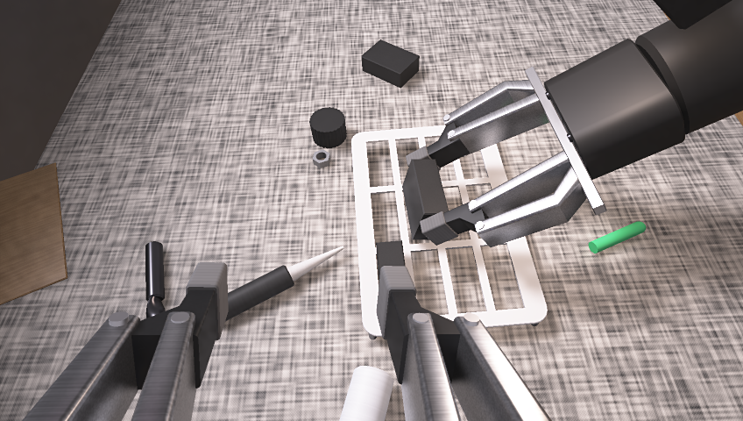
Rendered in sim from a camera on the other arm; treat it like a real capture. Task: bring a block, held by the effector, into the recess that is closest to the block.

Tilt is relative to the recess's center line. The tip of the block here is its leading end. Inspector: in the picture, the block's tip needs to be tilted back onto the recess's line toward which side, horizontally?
Right
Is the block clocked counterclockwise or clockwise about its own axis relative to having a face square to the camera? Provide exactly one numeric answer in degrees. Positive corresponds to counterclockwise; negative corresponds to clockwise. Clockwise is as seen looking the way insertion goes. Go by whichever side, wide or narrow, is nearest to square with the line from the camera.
+28.7
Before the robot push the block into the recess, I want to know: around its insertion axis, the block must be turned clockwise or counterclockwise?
Clockwise
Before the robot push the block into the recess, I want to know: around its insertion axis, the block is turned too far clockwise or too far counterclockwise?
Too far counterclockwise
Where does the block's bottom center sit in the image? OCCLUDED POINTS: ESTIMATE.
[418, 212]
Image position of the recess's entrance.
[418, 215]
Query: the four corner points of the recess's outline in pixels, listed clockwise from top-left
[402, 190], [426, 188], [436, 242], [409, 244]
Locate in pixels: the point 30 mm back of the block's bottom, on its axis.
[429, 186]
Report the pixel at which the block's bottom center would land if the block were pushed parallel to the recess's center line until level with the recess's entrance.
[418, 215]
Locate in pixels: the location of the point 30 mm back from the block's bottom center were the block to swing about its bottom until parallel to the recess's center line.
[420, 185]
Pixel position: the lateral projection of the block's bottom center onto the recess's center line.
[418, 212]
